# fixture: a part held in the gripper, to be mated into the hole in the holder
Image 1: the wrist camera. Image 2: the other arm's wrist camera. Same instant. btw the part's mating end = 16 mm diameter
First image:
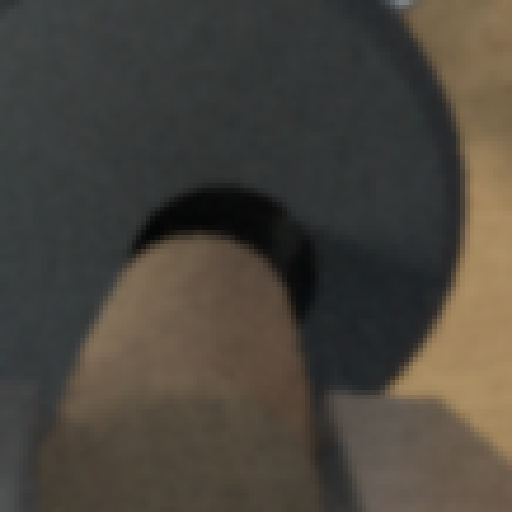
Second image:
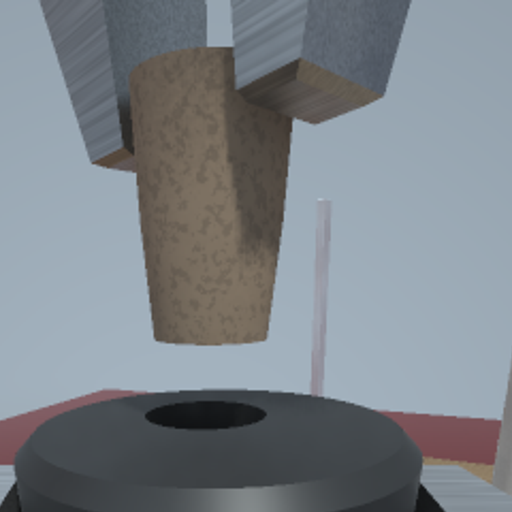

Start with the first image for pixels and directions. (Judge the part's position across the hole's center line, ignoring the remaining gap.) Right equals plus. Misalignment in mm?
-1.5 mm

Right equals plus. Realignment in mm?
1.5 mm
